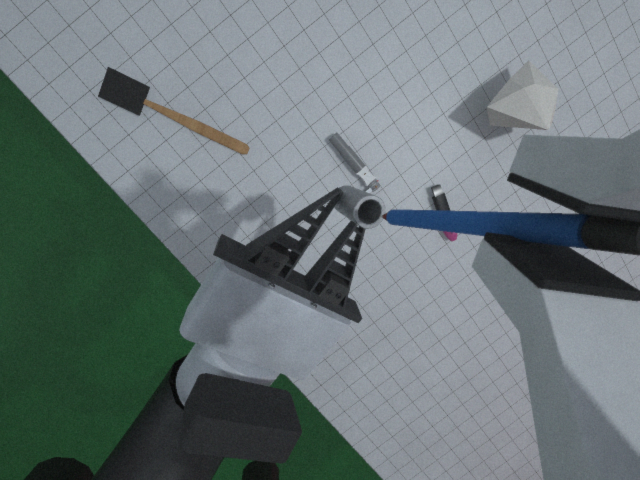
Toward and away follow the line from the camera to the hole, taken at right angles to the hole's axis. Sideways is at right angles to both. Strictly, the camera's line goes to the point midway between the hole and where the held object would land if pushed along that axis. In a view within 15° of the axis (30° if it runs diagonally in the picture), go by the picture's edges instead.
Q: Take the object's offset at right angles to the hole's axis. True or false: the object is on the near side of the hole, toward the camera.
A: False
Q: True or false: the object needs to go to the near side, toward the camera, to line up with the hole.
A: True
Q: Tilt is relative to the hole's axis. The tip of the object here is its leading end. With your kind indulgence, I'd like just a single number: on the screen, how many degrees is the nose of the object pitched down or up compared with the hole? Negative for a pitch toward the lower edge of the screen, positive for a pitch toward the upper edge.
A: -10°
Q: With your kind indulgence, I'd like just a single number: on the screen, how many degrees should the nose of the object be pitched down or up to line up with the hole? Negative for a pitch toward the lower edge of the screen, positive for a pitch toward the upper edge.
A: +10°
